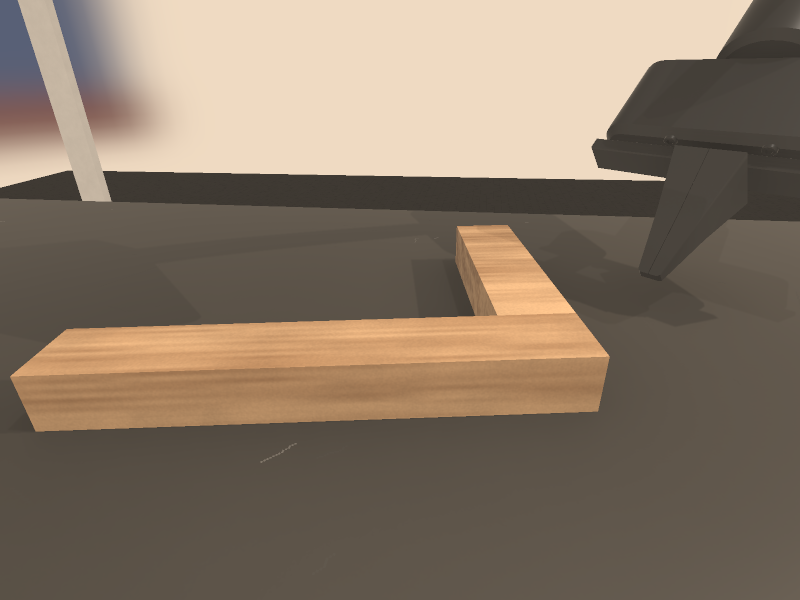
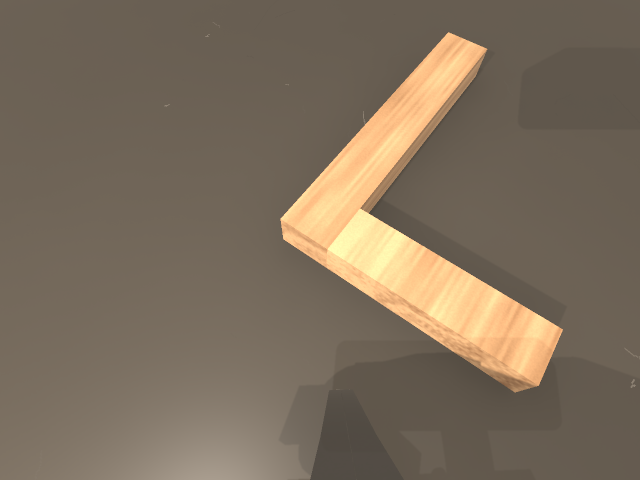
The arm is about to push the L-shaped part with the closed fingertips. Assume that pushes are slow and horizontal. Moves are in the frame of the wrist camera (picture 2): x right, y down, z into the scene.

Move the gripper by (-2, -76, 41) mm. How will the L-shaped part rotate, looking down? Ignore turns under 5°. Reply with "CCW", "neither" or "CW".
CW

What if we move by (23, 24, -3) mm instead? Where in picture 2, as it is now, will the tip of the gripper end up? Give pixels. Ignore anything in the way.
(407, 468)

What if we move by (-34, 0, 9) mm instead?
(248, 384)

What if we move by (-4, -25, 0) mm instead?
(329, 321)

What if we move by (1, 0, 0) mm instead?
(343, 393)
